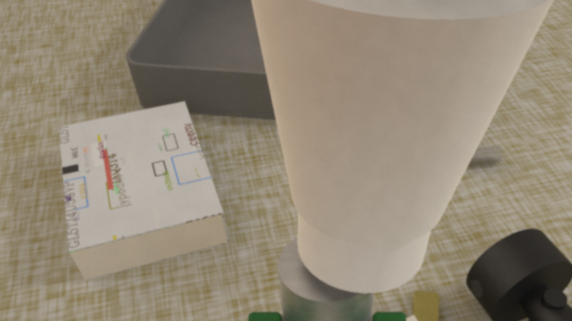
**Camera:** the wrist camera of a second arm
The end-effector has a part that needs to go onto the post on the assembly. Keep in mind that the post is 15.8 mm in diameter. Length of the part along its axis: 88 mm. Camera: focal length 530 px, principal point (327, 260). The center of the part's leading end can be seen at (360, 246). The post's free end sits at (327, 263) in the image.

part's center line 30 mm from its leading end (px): (385, 68)
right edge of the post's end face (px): (376, 264)
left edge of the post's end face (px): (278, 261)
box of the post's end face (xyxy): [278, 229, 376, 301]
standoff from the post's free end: 1.6 mm
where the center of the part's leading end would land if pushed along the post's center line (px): (360, 253)
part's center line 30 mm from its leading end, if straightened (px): (372, 70)
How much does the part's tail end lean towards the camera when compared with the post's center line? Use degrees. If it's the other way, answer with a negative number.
-1
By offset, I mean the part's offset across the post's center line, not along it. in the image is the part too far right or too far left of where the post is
too far right
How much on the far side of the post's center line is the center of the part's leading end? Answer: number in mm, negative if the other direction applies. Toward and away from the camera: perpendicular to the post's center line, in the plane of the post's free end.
2.4
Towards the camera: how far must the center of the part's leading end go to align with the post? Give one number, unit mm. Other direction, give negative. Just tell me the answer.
2.4
